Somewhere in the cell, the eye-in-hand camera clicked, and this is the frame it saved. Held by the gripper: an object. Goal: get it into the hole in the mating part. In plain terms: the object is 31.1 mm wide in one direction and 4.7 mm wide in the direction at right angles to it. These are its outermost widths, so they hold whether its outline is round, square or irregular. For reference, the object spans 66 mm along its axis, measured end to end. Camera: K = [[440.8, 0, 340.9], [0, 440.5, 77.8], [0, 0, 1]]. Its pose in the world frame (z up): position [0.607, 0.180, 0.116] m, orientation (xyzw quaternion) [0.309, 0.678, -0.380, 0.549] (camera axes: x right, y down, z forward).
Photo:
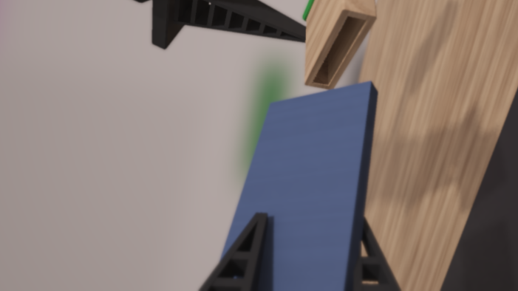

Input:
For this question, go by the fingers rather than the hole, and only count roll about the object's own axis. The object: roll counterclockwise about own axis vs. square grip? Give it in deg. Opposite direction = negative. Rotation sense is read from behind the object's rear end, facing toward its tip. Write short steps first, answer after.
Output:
Across its tip, its midline runs from (274, 107) to (375, 85)
Square in the fingers, that would run from (266, 90) to (379, 104)
So it's rolled about 28° counterclockwise
So: +28

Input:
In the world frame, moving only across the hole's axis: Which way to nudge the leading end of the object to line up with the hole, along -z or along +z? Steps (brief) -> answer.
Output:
Move right ≈ 4.3 mm, along [-0.20, -0.03, -0.98]
Move farther from the camera ≈ -0.9 mm, along [0.90, -0.40, -0.17]
z: 4.3 × -0.98 + -0.9 × -0.17 = -4.1 mm
So: -z

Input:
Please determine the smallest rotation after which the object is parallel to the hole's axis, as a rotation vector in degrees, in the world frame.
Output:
[-10, 4, -5]

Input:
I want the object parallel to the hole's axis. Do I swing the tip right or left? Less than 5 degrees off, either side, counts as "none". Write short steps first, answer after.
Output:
Tip at (322, 97)
30 mm back along its center line: (299, 198)
If it were straight, that would be at (321, 206)
The difference has a component of 21.8 px left
At about 4.4 px/mm, that's 21.8 / 4.4 = 5.0 mm
Its rear end leans asin(5.0 / 30) = 10° that way, so its tip points right
So: Left

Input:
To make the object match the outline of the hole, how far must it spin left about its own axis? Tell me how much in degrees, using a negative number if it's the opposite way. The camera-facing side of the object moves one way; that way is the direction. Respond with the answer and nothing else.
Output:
+43

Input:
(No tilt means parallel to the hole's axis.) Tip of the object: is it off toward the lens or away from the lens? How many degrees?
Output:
Away from the lens, 7°

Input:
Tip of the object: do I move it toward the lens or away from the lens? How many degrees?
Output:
Toward the lens, 7°

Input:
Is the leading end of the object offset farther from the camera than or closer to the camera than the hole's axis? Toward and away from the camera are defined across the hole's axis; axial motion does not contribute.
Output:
Farther

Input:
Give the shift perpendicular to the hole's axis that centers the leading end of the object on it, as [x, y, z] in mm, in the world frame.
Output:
[-1.7, 0.2, -4.0]

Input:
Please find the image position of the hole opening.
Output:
(337, 54)

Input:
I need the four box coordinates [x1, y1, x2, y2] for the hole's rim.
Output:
[312, 16, 366, 85]

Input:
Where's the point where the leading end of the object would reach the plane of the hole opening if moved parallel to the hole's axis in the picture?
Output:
(322, 56)
